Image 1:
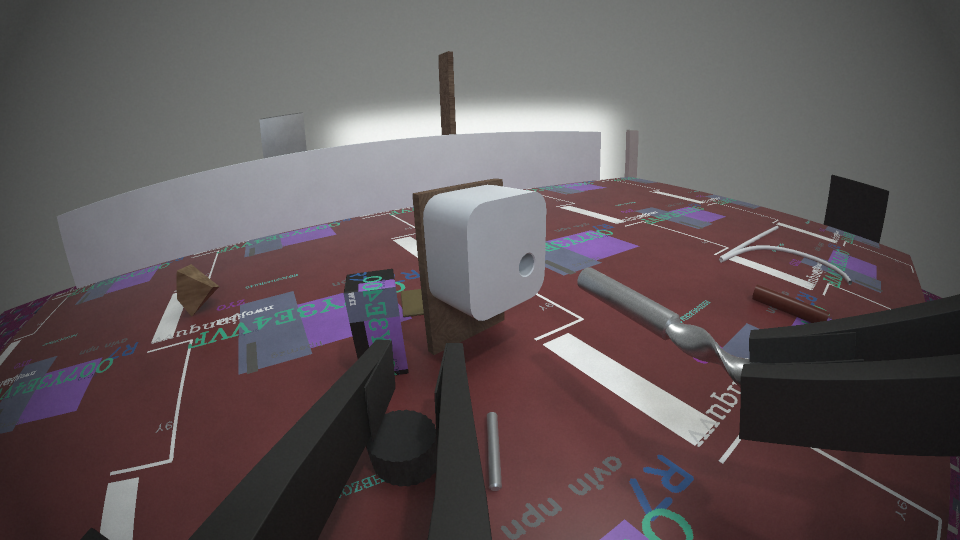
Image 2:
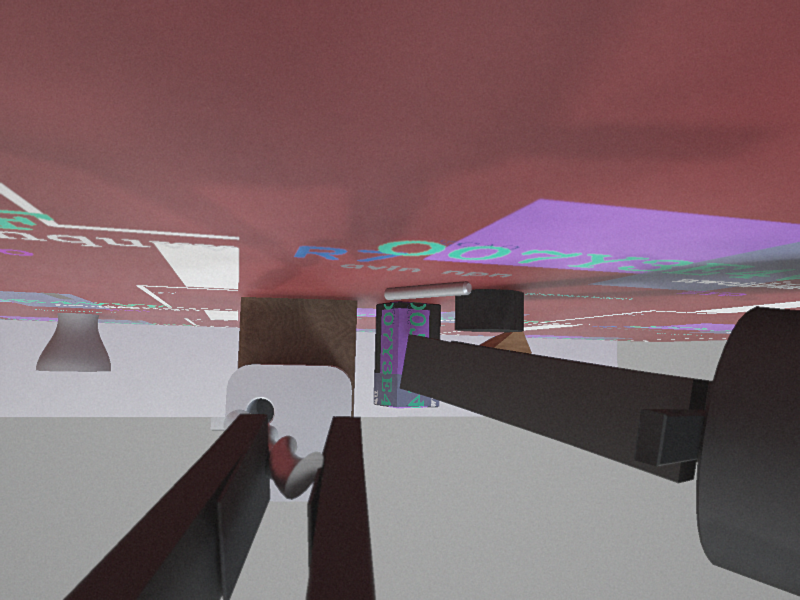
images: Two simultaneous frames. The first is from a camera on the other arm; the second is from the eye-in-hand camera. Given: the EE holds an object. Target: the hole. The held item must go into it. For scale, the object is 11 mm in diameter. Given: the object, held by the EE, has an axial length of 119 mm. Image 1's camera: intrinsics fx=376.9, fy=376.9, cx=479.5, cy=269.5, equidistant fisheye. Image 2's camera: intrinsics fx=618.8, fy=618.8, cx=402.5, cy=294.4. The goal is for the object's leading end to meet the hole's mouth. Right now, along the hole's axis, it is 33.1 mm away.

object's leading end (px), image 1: (584, 277)
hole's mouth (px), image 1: (527, 264)
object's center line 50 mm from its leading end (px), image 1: (666, 324)
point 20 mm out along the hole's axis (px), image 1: (558, 275)
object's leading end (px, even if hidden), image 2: (238, 424)
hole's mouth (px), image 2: (260, 412)
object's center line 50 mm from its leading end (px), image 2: (256, 438)
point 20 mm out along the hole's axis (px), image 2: (253, 416)
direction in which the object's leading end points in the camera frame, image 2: [-0.36, 0.11, 0.93]
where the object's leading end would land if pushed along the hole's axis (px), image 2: (251, 415)
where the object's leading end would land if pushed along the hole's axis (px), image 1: (531, 260)
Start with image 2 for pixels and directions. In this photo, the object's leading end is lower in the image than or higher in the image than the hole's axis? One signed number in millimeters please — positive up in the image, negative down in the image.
-2
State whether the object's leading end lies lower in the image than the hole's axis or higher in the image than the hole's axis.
lower
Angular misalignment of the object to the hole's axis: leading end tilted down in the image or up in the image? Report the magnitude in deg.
down, 0.7°
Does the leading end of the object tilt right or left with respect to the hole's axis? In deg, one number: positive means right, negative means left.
-16.0
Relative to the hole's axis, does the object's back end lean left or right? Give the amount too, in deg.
right, 16.0°
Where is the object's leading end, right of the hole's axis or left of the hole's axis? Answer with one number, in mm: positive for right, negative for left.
-4
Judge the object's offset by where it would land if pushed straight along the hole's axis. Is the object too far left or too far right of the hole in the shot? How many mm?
Left, 4 mm
